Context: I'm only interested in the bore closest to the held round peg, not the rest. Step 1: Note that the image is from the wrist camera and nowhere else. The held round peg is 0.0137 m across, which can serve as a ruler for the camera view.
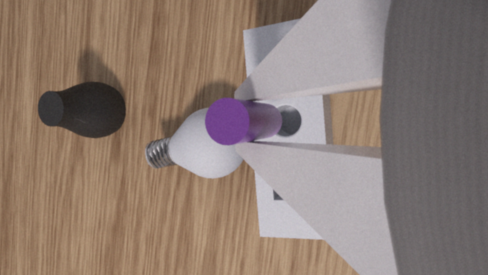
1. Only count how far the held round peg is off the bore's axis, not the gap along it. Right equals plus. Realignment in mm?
2.9 mm
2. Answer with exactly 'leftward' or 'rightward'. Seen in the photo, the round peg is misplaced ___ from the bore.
leftward
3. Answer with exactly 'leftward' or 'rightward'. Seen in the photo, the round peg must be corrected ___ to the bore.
rightward
